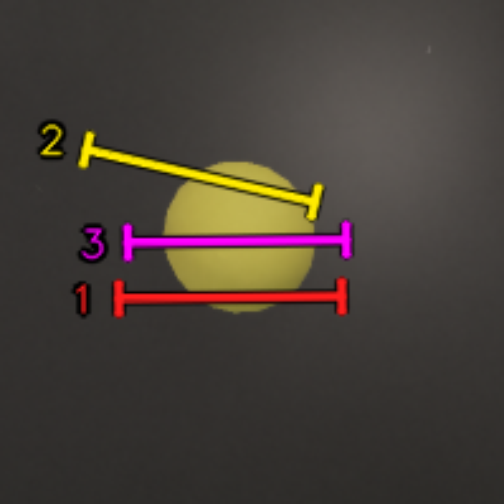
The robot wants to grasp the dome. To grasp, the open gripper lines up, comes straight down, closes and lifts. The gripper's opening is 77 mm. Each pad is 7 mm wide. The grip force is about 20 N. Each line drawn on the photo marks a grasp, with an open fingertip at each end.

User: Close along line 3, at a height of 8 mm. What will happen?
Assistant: It's held firmly, and lifts cleanly.
